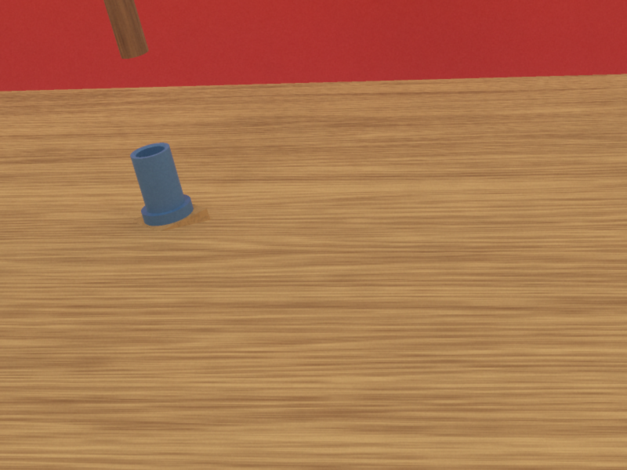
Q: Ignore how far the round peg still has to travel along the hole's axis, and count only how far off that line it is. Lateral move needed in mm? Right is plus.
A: -4 mm

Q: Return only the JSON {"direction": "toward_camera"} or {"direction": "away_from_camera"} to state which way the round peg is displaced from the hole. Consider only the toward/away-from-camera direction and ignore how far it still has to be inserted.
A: {"direction": "away_from_camera"}

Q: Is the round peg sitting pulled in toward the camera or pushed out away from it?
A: Pushed out away from the camera, 4 mm.
